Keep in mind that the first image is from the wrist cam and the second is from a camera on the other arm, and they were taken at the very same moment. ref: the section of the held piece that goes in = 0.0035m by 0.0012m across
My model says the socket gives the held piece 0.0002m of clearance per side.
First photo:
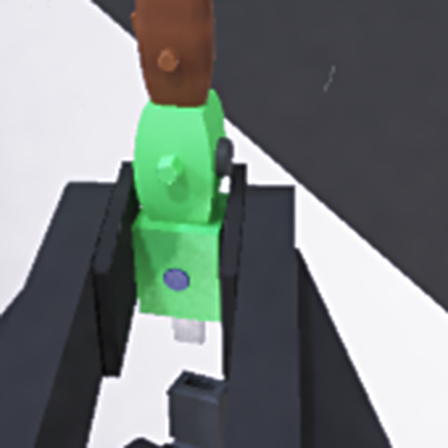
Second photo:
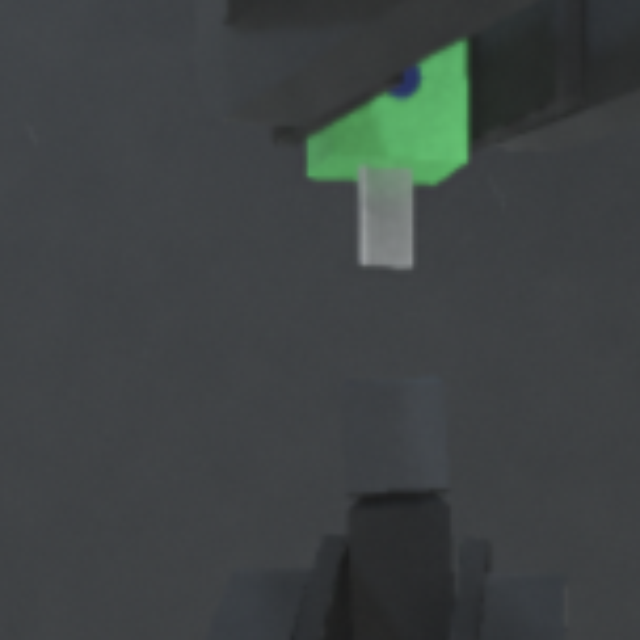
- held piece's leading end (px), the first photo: (190, 339)
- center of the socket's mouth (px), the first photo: (200, 383)
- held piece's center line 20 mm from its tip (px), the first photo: (182, 187)
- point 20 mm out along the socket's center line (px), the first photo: (193, 231)
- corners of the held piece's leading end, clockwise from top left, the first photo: (175, 334), (206, 338), (204, 345), (173, 341)
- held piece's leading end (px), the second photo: (385, 267)
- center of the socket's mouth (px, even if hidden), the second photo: (391, 383)
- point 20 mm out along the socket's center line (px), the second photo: (375, 85)
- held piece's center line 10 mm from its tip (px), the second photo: (385, 112)
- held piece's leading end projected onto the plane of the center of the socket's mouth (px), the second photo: (391, 378)
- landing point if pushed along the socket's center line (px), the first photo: (192, 393)
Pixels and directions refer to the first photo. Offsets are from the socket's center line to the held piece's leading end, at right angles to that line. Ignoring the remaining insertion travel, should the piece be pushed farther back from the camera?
Yes.
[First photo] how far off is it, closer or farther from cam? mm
closer, 1.7 mm
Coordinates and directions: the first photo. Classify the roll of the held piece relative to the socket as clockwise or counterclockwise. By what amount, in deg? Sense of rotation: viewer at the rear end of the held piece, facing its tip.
Hard to tell from this view: probably between 9 degrees counterclockwise and 41 degrees counterclockwise. A closer look or another angle would help.
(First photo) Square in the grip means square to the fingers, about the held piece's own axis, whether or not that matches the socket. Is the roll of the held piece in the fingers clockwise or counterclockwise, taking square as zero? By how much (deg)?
Hard to tell from this view: somewhere between 13 degrees clockwise and 19 degrees counterclockwise. I'd look again from closer, or from another side.
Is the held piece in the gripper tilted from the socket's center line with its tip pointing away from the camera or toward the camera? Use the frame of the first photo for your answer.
away
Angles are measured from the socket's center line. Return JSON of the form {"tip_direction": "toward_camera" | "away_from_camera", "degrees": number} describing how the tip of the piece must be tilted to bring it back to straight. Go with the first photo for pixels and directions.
{"tip_direction": "toward_camera", "degrees": 6}
